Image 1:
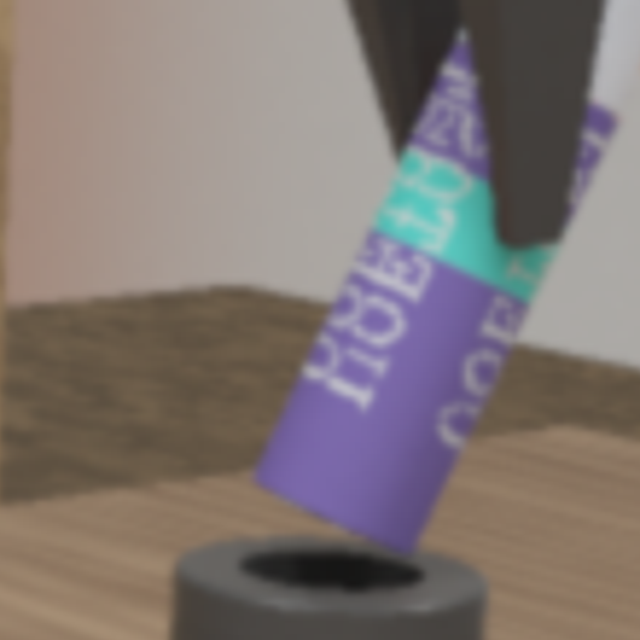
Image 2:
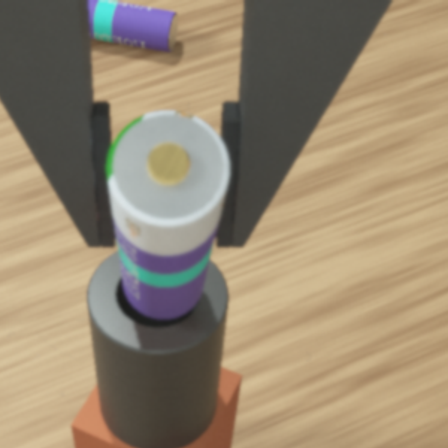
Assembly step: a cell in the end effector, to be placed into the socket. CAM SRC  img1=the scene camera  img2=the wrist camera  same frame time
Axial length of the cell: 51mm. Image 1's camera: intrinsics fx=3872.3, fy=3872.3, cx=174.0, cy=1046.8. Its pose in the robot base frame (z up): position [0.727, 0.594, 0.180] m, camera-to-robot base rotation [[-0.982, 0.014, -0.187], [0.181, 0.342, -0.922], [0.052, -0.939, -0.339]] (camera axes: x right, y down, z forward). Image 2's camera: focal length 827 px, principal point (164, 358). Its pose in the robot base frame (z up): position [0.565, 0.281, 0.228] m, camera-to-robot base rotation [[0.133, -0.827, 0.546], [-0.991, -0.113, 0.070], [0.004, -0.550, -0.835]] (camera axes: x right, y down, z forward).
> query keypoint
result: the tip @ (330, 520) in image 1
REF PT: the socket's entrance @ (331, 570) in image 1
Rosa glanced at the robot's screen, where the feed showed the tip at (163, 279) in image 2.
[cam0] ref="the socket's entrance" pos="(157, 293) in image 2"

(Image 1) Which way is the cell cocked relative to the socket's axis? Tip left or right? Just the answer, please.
left
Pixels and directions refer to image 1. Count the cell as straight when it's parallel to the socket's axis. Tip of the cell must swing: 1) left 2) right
2
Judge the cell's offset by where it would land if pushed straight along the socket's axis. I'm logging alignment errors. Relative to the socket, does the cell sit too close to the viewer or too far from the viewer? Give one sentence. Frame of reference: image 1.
It sits too far from the viewer.
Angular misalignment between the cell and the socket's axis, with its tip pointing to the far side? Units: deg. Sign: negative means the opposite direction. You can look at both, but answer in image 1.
-9.4
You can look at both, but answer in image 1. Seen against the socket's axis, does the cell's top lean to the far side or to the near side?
far side
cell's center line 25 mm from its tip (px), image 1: (466, 234)
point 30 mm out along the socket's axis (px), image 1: (356, 194)
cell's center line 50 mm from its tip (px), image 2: (168, 166)
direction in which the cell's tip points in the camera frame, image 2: [-0.01, 0.17, 0.99]
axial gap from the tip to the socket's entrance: 3.8 mm
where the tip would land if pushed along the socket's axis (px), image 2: (163, 293)
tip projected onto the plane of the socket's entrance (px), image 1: (327, 567)
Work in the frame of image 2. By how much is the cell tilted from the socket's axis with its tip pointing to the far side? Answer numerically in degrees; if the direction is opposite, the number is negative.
+23.6
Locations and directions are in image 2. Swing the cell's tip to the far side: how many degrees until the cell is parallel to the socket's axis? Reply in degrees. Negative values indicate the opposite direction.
-23.6
